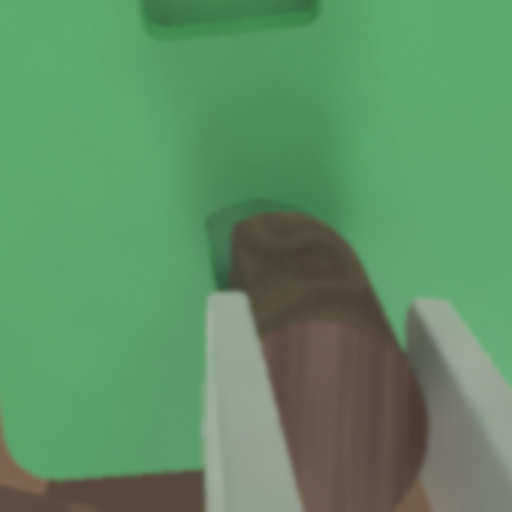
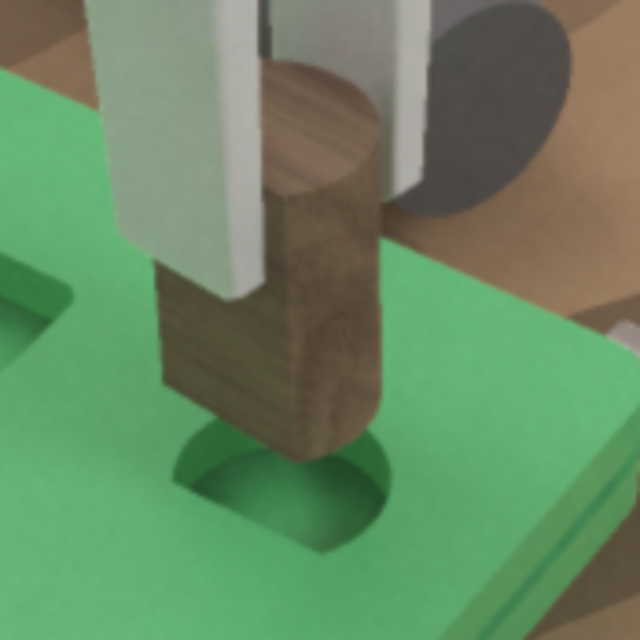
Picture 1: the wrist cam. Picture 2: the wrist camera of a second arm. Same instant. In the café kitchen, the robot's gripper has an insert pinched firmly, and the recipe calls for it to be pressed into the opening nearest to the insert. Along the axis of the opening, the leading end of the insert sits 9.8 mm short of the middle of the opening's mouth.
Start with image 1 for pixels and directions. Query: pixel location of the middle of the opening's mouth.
(263, 281)
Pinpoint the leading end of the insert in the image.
(279, 299)
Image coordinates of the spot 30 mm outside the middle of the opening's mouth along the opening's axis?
(274, 404)
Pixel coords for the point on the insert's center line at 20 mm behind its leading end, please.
(302, 374)
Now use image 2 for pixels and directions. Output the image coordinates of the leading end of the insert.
(271, 393)
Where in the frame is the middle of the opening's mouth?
(281, 479)
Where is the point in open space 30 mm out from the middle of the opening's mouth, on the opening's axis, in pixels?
(271, 264)
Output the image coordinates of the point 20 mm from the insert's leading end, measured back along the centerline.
(264, 234)
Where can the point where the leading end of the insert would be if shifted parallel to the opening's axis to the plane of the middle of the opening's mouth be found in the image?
(274, 460)
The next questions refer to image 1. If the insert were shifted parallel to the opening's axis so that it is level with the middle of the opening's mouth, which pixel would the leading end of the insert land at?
(275, 265)
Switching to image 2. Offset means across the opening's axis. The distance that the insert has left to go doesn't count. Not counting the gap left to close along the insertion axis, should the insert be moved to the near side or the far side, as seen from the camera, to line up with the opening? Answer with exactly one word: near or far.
near
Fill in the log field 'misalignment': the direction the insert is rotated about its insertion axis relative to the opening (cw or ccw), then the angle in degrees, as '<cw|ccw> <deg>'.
cw 9
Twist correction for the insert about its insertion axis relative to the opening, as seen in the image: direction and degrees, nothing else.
counterclockwise 9°
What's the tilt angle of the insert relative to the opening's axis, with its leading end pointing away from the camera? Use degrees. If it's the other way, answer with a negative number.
-6
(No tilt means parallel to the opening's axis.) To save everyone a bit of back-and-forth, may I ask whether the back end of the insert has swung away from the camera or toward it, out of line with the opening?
Away
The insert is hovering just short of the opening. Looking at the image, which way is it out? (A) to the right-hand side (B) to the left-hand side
B
